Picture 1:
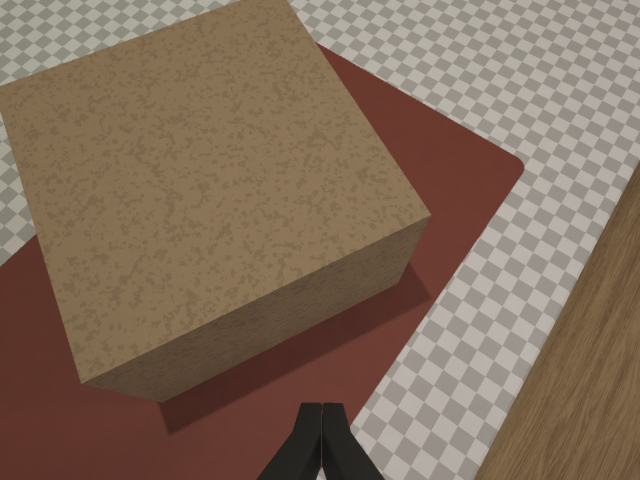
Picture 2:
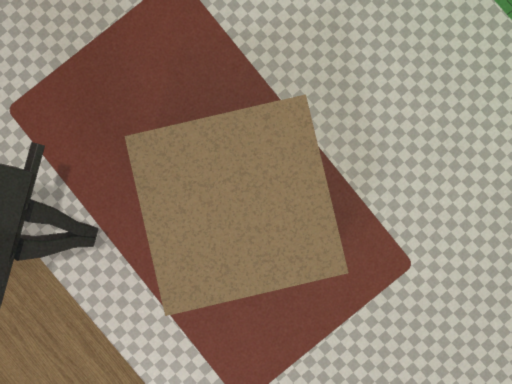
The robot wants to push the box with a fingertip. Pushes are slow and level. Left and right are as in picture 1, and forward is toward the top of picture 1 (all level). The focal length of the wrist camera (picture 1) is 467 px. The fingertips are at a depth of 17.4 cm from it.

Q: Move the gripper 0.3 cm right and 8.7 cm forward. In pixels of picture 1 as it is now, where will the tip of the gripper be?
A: (328, 211)

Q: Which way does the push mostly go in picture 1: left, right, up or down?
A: up

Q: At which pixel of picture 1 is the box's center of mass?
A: (219, 197)

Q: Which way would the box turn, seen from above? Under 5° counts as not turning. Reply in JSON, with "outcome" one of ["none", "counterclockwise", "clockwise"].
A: {"outcome": "counterclockwise"}

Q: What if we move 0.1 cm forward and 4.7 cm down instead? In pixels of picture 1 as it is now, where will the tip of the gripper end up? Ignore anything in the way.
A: (321, 420)

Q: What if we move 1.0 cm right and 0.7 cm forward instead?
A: (347, 400)

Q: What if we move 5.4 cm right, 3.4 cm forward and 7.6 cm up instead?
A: (536, 262)

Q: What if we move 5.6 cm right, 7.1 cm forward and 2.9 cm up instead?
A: (470, 214)

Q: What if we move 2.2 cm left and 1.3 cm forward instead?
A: (264, 384)

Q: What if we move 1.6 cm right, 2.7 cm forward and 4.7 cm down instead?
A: (353, 363)

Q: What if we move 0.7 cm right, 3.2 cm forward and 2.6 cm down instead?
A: (336, 346)

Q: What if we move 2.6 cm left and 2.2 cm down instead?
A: (260, 422)
